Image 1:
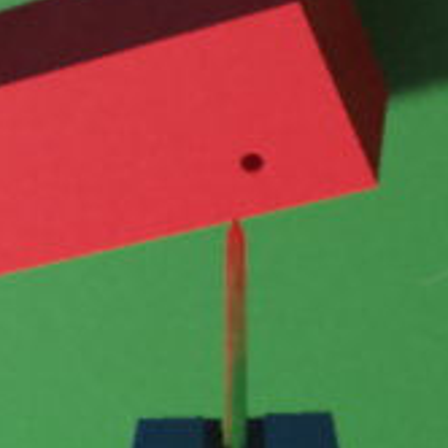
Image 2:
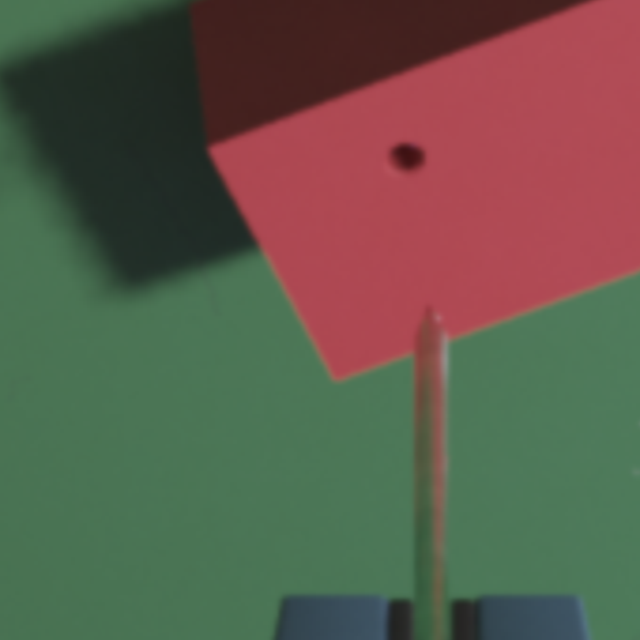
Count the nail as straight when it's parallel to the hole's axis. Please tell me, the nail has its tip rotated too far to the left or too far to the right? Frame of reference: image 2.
Too far to the right.

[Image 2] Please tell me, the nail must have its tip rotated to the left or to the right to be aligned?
To the left.

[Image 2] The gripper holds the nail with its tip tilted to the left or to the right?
The tip is tilted to the right.

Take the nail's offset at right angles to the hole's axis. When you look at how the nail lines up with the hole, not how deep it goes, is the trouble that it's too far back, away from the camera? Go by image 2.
Yes

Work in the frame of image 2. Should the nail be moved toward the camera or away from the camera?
toward the camera

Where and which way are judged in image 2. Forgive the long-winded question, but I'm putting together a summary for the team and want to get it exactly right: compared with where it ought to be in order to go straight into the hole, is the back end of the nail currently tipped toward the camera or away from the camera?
Toward

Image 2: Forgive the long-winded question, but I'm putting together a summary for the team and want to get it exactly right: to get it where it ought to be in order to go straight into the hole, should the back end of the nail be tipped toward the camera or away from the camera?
Away

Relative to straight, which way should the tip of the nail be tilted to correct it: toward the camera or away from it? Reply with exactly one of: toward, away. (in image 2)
toward
